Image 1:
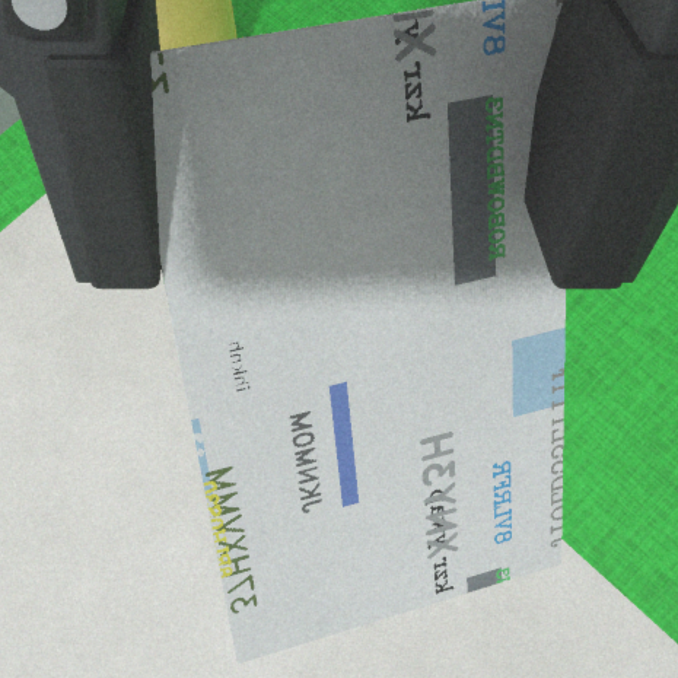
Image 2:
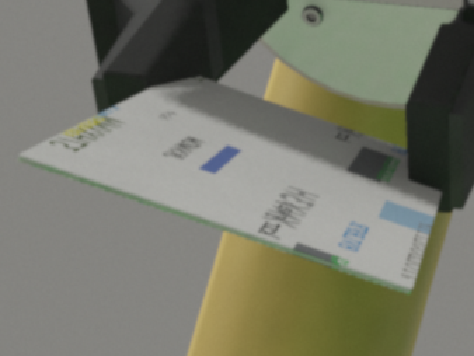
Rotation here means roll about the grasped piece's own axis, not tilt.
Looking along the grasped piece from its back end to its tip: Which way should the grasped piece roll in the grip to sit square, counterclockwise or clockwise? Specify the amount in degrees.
clockwise, 15°
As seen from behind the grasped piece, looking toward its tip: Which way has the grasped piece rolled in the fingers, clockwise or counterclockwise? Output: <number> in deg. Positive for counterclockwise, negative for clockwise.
15
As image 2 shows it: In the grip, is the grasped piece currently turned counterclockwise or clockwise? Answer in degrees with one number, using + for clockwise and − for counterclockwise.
15
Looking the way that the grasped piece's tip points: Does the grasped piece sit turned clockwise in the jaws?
no
